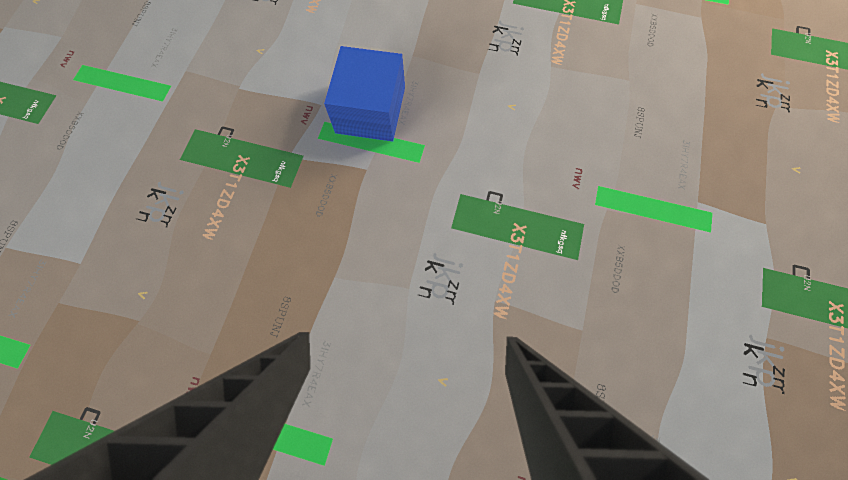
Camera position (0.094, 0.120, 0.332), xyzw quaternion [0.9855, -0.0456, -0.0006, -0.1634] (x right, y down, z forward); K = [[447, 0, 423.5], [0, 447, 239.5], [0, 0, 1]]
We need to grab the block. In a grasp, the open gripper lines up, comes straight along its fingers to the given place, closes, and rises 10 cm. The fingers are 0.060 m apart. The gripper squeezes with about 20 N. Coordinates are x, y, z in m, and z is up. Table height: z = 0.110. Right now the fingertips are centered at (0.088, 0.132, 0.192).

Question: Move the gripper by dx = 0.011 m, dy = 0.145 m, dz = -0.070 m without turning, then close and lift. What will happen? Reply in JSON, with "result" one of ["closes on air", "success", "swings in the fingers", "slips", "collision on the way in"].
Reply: {"result": "collision on the way in"}

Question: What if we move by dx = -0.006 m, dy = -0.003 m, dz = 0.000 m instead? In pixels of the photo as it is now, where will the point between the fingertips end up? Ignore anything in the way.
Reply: (389, 365)

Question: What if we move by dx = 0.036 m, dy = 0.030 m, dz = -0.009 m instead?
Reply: (504, 256)
